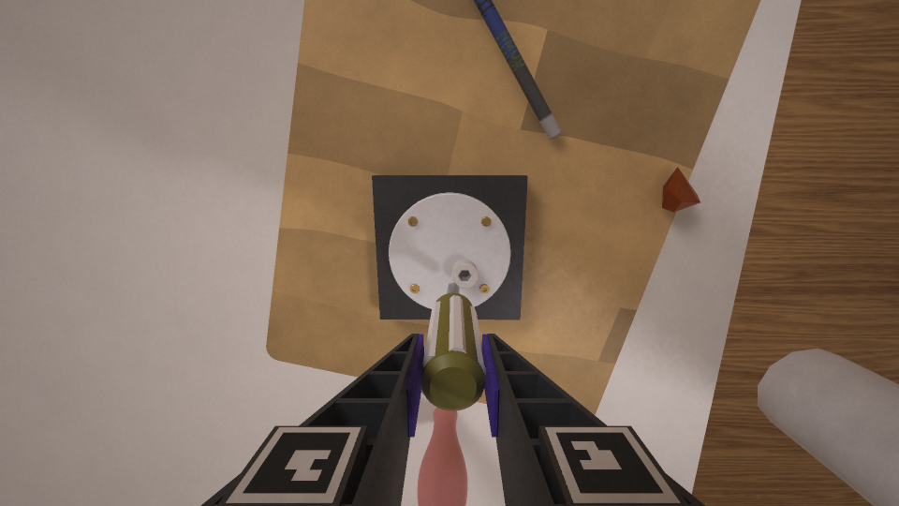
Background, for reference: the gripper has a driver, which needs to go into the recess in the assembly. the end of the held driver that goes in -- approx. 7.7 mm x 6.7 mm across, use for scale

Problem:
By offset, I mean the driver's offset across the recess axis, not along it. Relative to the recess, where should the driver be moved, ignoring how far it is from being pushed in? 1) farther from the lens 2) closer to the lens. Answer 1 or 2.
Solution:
2

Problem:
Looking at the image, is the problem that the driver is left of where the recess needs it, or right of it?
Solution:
It's left of it.

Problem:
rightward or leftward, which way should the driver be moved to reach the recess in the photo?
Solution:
rightward

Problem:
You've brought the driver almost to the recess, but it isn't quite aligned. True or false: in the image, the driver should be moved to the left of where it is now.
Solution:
False

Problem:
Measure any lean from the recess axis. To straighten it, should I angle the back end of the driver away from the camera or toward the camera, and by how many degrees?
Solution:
Away from the camera, 2 degrees

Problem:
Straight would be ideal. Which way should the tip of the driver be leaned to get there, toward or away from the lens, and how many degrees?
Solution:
Toward the lens, 2°

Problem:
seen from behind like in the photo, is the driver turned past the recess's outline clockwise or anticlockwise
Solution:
anticlockwise
